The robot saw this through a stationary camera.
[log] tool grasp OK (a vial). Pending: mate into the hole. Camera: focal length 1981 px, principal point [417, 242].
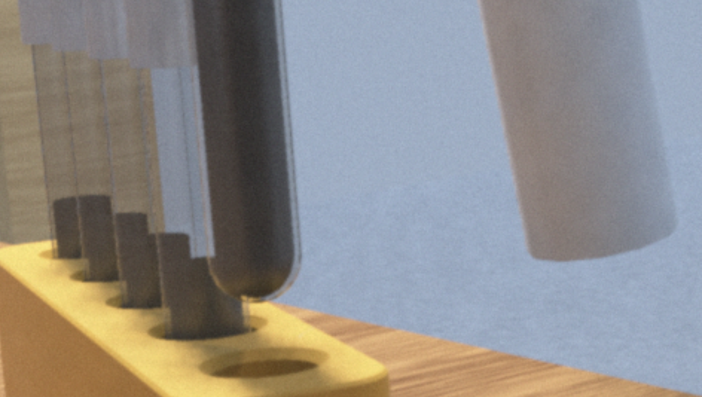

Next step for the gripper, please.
It's lined up and straight, so slide it straight in.
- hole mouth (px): [263, 362]
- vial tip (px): [258, 301]
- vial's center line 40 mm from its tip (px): [238, 65]
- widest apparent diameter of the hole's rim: 111 px
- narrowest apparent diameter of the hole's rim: 25 px
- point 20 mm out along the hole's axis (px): [254, 246]
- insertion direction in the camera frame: [0.07, 0.98, 0.17]
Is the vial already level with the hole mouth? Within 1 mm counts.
no
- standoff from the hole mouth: 10.6 mm
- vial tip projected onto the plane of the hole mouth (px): [263, 362]
